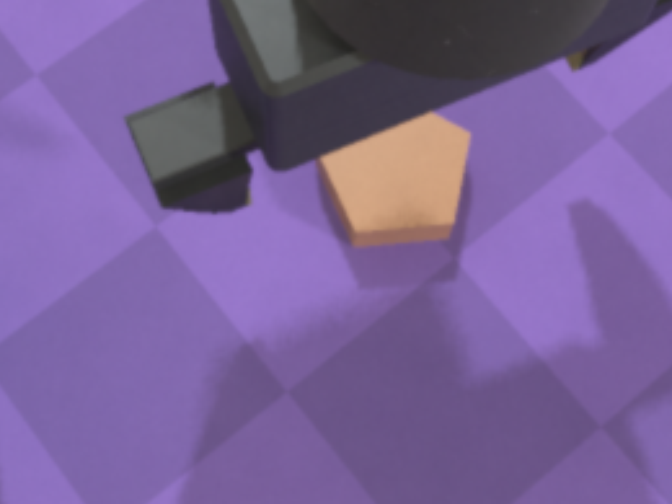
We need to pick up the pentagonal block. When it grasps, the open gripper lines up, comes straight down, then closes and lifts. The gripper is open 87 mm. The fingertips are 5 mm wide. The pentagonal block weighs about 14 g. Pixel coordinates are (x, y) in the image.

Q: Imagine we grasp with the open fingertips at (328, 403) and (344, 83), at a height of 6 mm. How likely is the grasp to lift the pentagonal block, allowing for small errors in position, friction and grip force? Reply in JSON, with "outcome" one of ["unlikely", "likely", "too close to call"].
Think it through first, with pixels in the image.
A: Way in: clear.
The fingers overlap it by 8 mm from their tips.
They meet a corner or a slope.
That's too steep for friction to hold.
Answer: {"outcome": "unlikely"}
